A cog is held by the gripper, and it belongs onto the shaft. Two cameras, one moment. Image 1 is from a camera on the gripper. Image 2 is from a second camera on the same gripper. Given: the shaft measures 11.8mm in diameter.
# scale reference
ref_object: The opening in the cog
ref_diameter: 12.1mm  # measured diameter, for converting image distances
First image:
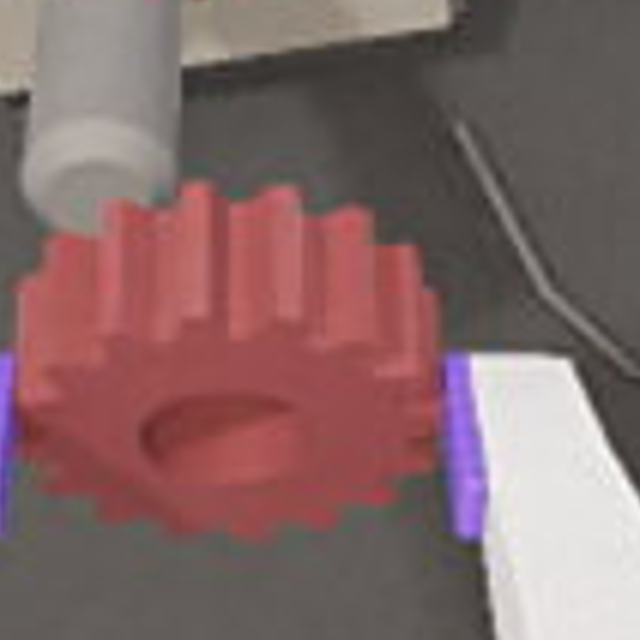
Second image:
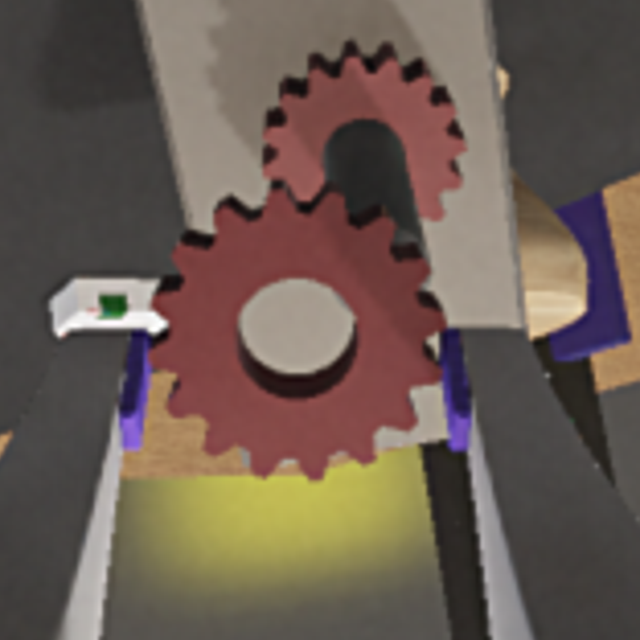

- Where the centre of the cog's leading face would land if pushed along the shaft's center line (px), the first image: (227, 205)
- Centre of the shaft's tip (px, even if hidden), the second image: (381, 280)
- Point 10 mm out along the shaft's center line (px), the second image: (386, 316)
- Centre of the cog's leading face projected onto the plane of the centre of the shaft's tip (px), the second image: (296, 275)
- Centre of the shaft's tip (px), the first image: (98, 199)
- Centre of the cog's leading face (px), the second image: (296, 317)
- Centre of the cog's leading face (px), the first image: (227, 312)
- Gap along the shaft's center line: 11.8 mm
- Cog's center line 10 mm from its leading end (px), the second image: (296, 338)
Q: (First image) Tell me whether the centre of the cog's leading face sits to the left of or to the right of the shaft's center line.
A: Right
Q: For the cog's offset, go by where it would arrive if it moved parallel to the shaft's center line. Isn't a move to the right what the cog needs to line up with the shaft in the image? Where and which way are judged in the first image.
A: No
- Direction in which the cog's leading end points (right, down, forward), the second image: [0.00, -0.26, 0.97]
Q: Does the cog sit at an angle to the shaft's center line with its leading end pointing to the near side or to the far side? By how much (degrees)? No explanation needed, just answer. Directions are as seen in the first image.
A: 12° to the near side
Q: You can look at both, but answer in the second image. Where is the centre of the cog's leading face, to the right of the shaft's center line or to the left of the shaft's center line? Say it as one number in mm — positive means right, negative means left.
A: -9.5
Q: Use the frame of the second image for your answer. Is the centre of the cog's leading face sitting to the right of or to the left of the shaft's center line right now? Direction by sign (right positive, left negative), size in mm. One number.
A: -9.5
